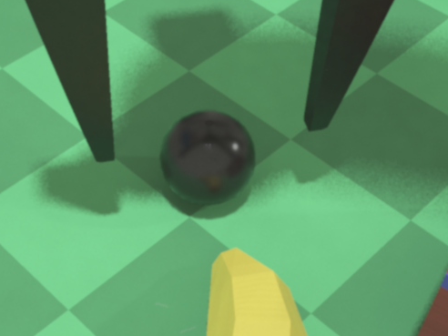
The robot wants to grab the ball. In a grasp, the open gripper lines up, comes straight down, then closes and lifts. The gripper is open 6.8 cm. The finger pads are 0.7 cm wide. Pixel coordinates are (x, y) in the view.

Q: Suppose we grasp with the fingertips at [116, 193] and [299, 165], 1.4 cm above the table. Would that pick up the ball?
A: Yes
